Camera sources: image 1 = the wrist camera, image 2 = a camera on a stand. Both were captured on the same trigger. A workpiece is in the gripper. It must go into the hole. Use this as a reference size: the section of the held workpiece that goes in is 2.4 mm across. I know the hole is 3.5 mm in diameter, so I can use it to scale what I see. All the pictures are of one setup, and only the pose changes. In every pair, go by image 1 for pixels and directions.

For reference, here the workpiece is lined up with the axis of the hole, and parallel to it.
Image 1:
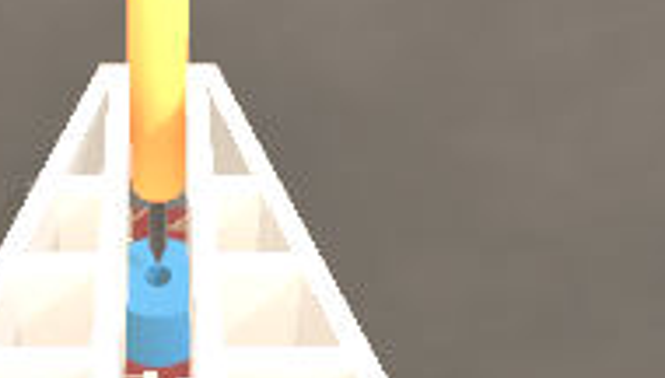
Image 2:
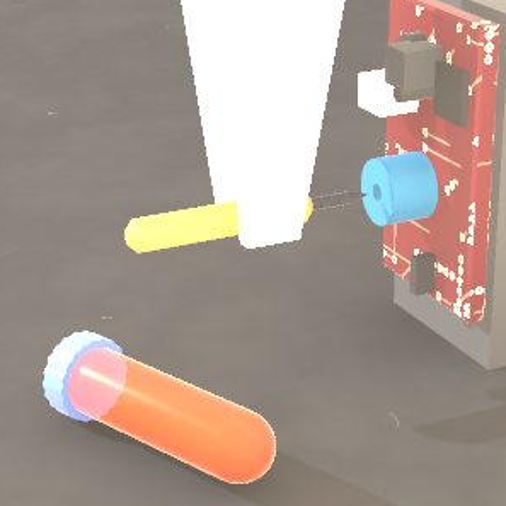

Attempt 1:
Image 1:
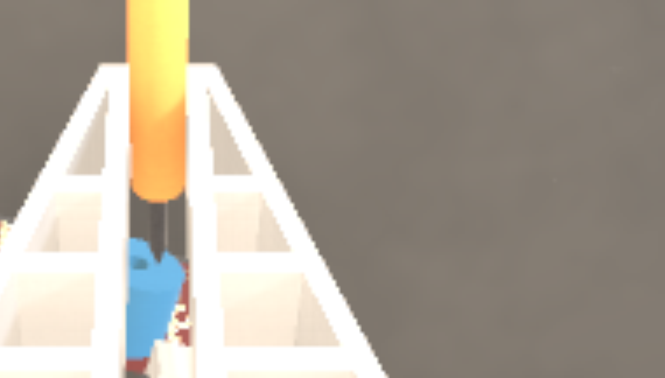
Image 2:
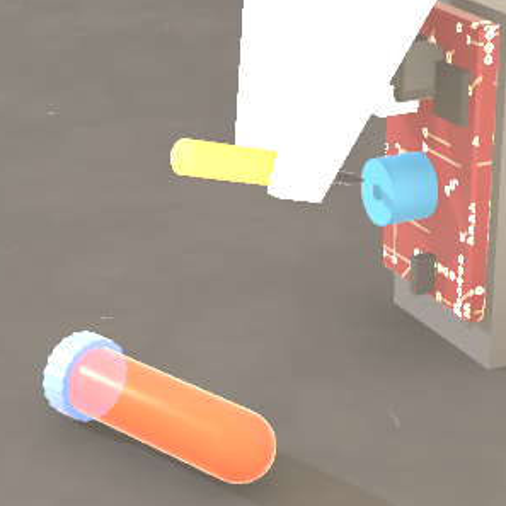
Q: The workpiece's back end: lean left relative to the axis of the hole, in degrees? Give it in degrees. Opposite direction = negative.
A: +12
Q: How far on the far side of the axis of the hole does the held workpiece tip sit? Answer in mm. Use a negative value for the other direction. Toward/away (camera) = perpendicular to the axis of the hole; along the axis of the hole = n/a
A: -1.5
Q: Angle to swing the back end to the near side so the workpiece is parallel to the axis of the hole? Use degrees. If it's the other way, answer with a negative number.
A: -23
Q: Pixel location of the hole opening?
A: (135, 262)

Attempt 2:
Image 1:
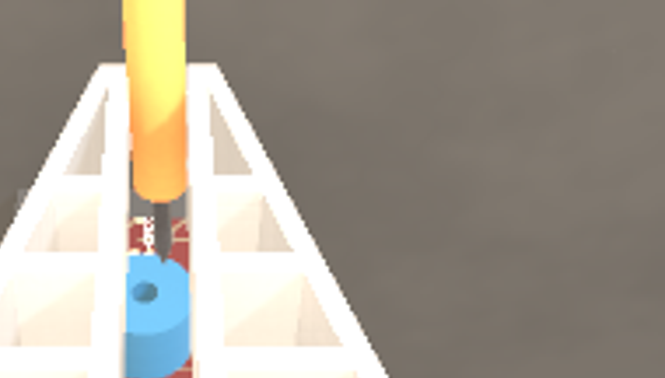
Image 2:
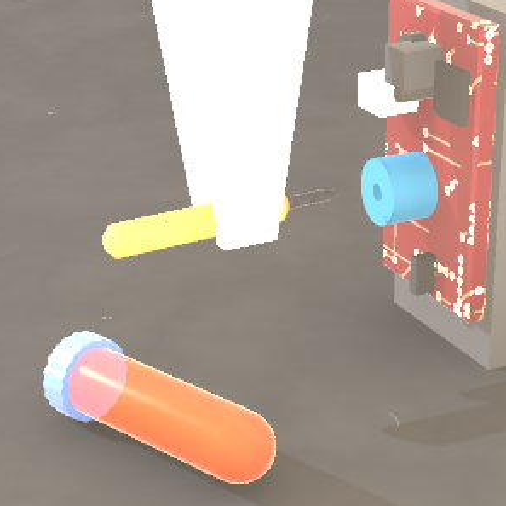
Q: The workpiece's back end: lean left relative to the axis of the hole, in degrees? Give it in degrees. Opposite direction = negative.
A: +2
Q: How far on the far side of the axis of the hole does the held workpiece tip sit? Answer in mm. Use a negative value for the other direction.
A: -0.6
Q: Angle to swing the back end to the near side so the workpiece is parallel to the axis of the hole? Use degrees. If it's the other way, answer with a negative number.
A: +2
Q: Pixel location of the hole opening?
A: (144, 292)

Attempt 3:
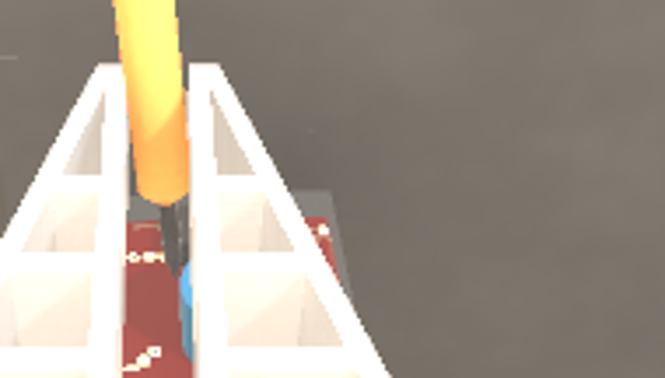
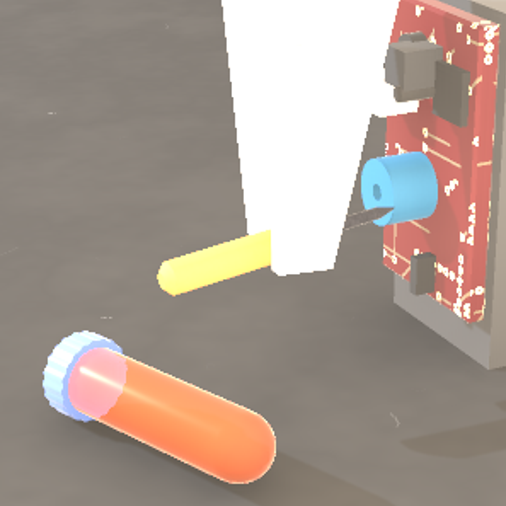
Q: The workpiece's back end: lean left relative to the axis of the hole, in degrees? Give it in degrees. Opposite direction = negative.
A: +4
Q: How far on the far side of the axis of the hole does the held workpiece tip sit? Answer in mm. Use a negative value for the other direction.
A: +0.7
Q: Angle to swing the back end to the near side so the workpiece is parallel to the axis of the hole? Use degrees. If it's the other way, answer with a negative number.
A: +5
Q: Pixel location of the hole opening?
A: (233, 283)

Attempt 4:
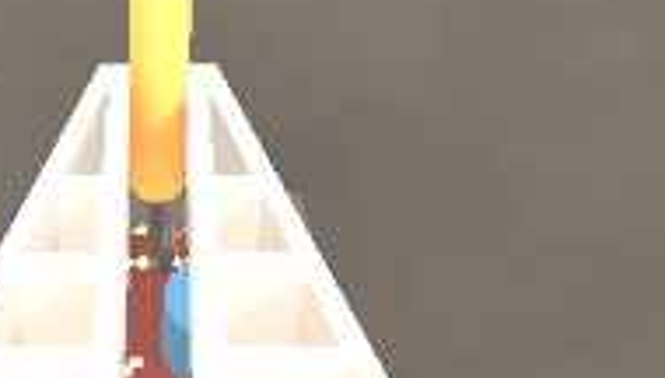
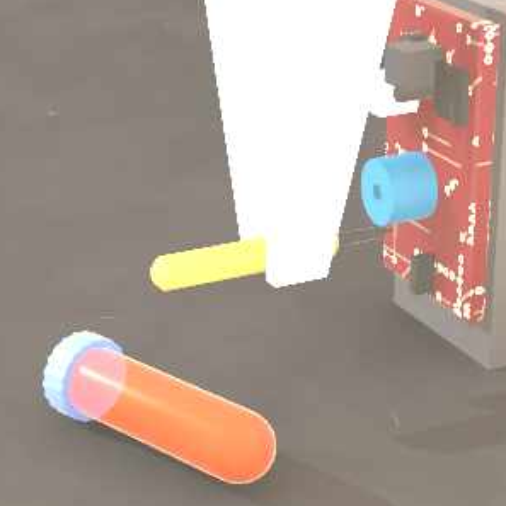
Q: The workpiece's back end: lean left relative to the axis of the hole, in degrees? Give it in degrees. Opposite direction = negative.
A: +1
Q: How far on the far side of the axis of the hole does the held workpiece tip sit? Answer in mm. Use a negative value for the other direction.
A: +4.2
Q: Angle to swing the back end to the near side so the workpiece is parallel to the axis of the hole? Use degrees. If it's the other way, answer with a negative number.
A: 0
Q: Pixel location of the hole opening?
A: (217, 296)

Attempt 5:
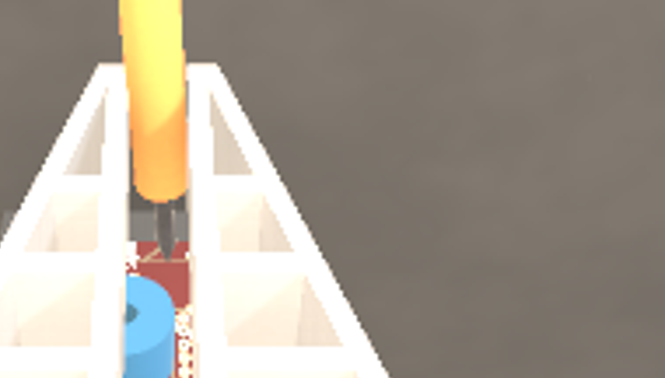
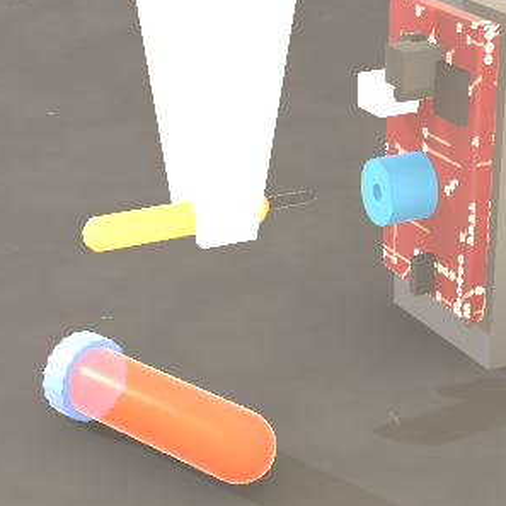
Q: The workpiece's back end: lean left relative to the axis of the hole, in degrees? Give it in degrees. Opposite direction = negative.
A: +3
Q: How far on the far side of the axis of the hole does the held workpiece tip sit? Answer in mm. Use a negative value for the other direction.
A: +0.4
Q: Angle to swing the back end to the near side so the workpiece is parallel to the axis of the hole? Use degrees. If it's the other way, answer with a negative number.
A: -1
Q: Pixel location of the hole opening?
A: (124, 313)
